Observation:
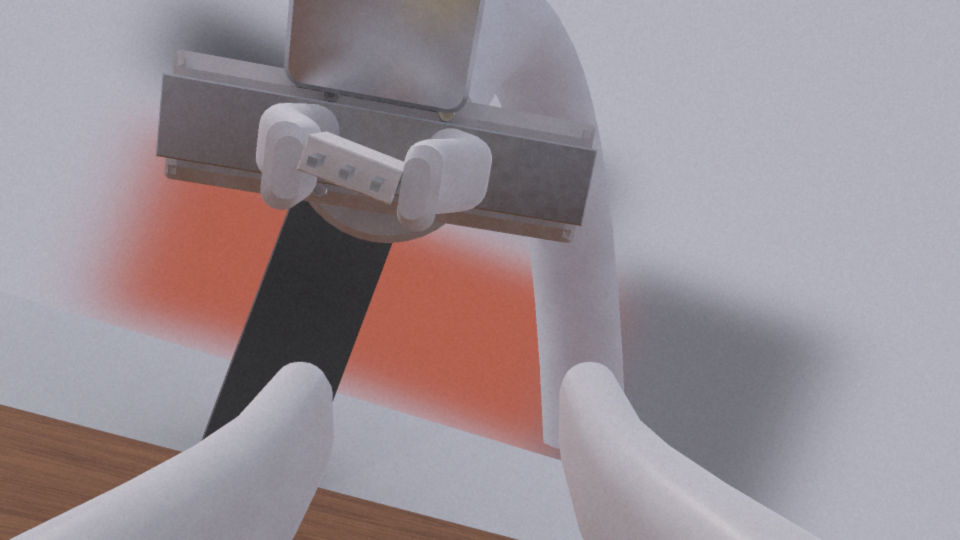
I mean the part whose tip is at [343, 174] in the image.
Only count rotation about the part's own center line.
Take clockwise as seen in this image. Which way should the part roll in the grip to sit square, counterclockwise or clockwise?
Counterclockwise

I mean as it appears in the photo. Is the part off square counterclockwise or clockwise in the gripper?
Clockwise

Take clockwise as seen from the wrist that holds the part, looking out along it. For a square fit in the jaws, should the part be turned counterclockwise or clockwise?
Clockwise

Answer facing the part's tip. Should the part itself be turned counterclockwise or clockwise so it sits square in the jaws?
Counterclockwise
